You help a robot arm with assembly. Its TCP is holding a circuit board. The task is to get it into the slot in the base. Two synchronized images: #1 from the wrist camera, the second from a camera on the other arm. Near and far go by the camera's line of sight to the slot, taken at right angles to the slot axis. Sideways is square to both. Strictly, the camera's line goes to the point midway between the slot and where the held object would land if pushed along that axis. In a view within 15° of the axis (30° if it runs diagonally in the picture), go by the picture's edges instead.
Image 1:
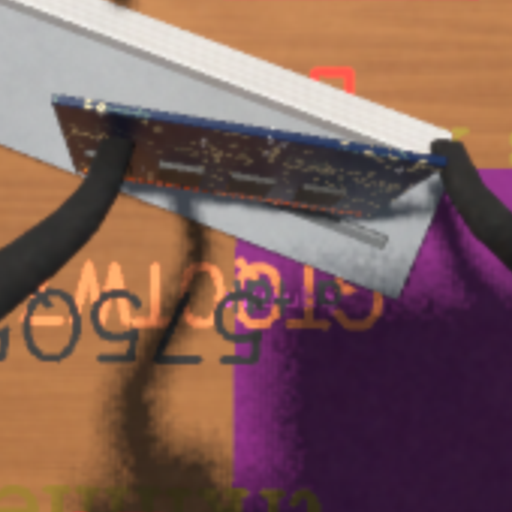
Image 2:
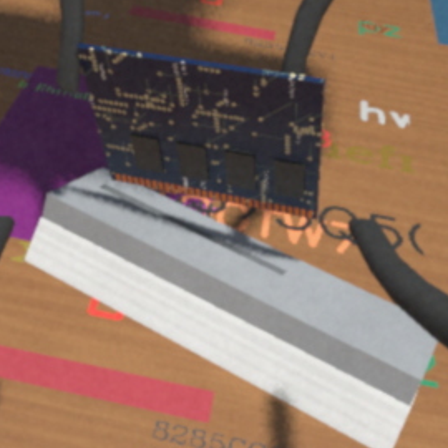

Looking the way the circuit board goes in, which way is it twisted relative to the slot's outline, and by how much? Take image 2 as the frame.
Counterclockwise, 12°
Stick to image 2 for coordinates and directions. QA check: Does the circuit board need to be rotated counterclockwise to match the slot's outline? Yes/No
No
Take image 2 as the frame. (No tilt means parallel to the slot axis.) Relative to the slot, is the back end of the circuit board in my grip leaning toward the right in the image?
No
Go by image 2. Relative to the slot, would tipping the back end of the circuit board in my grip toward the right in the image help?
Yes
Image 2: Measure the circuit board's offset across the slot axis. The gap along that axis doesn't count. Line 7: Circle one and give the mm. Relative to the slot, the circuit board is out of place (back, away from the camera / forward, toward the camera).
Forward, toward the camera, 4.5 mm
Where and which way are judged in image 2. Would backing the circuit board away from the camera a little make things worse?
No
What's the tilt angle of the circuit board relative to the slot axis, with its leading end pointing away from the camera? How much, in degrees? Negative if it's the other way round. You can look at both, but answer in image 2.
30
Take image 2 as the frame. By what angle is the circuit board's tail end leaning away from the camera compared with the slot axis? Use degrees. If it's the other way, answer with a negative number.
-30
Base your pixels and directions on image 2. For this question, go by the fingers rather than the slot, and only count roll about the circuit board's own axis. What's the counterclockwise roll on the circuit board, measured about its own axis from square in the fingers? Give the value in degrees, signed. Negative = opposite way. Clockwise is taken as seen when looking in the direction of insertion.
-7
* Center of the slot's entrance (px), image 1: [252, 191]
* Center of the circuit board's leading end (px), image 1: [224, 192]
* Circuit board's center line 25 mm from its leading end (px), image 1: [235, 168]
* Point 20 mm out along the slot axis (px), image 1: [238, 222]
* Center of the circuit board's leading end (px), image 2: [211, 197]
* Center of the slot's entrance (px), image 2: [188, 227]
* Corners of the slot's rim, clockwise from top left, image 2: [98, 186], [104, 183], [286, 270], [282, 275]
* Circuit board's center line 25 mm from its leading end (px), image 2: [205, 143]
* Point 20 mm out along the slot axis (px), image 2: [205, 170]
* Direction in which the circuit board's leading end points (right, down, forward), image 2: [0.10, 0.65, 0.75]
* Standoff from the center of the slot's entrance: 14.1 mm
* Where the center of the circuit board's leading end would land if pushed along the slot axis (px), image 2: [199, 237]
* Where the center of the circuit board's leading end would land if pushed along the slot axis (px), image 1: [235, 172]
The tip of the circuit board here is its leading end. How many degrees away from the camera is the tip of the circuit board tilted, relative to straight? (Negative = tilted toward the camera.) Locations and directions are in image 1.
33°
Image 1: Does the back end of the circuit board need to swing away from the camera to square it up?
Yes
